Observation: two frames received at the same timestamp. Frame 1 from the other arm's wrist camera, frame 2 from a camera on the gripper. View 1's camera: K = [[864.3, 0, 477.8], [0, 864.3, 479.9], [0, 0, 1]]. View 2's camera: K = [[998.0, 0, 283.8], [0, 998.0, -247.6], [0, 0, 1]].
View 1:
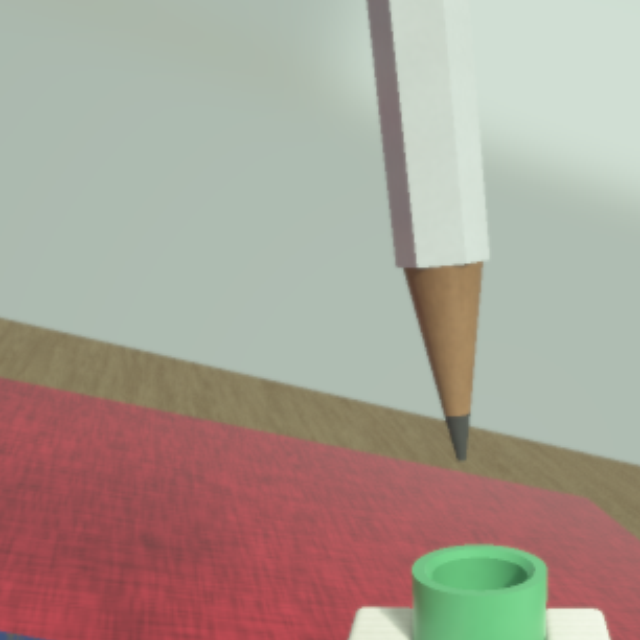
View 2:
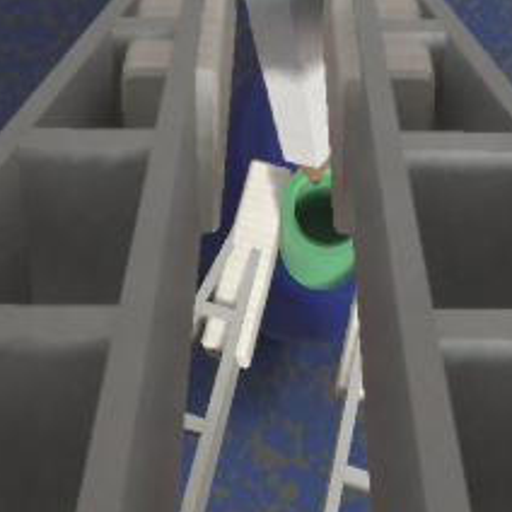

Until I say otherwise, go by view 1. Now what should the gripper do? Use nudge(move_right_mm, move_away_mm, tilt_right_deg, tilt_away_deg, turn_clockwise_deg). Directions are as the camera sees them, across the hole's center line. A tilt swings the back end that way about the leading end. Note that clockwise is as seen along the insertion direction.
nudge(2.2, 0.4, 5, 1, 0)
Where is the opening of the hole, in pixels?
(479, 568)
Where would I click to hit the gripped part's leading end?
(461, 459)
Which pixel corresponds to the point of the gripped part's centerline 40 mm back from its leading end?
(425, 79)
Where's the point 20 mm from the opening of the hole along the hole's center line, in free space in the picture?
(480, 403)
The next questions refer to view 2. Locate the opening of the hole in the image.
(326, 207)
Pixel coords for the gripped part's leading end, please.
(316, 182)
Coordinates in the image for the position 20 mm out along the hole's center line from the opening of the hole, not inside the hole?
(331, 170)
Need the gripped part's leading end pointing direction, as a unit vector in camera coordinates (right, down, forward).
[0.08, 0.65, 0.76]
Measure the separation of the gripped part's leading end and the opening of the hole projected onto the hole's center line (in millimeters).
13 mm
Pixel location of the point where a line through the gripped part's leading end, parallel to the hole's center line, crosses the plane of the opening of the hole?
(314, 206)
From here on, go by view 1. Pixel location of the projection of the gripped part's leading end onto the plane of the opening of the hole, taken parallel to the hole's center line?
(461, 569)
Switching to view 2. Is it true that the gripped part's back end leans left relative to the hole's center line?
Yes
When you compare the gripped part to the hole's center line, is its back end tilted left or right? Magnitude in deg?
Left, 5.3 degrees
